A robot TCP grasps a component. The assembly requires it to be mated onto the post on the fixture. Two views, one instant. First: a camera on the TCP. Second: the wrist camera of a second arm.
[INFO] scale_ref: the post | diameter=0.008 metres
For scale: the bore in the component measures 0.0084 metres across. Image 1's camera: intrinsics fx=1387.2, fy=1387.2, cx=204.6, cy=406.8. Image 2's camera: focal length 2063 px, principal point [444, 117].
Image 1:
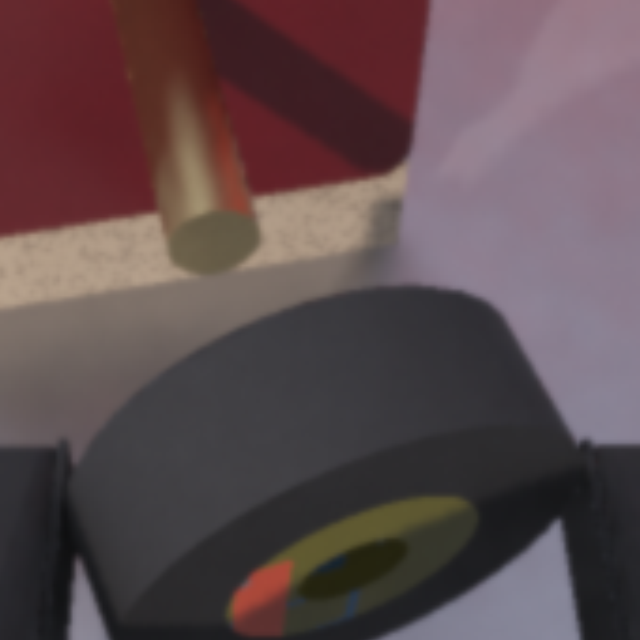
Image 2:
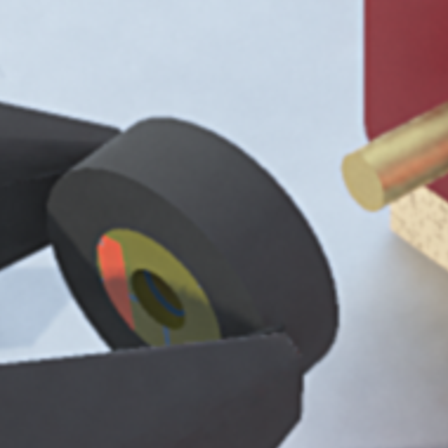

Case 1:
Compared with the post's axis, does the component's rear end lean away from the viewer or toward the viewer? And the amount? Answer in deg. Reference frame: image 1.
Away, 6 degrees
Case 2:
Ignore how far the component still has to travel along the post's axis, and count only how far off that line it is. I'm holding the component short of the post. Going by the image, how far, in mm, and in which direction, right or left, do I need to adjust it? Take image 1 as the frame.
2 mm, left
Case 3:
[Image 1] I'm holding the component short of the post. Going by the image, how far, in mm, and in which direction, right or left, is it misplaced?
2 mm, right
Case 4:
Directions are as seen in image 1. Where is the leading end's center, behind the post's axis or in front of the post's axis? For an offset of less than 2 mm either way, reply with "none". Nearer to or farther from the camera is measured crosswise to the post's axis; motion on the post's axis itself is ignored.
In front
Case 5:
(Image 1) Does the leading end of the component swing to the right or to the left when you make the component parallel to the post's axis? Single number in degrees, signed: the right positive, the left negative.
+9
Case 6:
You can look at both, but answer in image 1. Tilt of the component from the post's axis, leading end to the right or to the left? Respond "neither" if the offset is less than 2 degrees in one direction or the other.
Left
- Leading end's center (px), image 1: [289, 431]
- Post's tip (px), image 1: [214, 243]
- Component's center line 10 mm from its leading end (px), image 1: [343, 549]
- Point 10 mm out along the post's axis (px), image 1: [237, 336]
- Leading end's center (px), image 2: [227, 241]
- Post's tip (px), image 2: [362, 182]
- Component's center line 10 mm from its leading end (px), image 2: [168, 290]
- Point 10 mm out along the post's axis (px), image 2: [299, 216]
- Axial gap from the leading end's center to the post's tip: 22 mm
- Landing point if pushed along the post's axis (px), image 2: [370, 166]
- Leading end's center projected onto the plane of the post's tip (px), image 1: [231, 212]
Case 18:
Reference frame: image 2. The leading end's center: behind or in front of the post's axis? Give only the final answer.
In front
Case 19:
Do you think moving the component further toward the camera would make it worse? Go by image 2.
Yes
